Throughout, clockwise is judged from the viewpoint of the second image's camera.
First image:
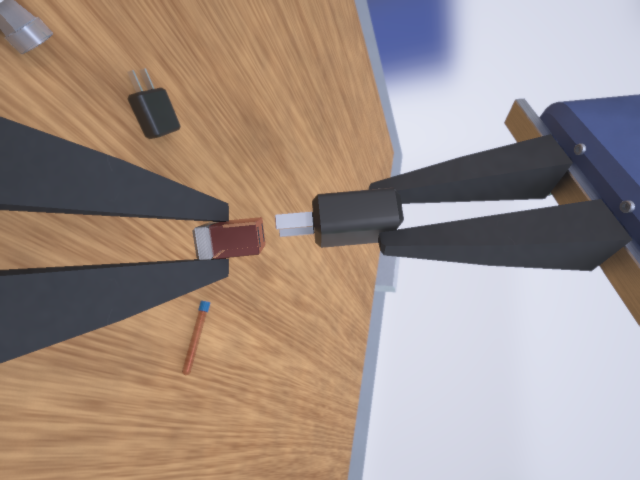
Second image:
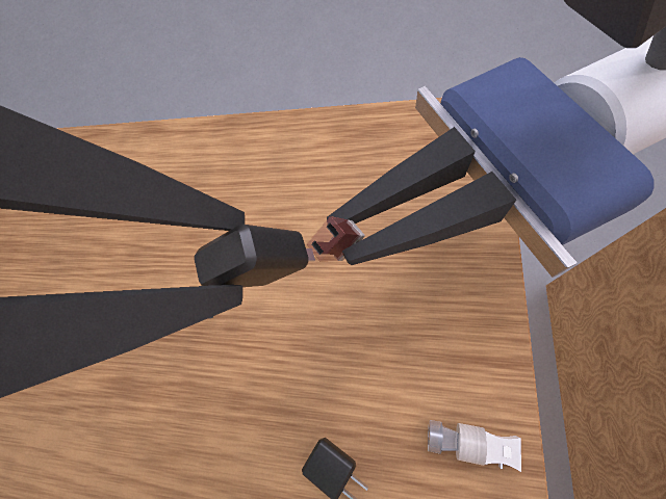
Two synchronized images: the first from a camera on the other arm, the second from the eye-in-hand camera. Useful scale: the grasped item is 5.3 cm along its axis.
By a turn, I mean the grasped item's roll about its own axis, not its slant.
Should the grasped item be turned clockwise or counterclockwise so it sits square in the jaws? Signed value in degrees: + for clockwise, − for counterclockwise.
21
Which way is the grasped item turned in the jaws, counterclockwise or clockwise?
counterclockwise
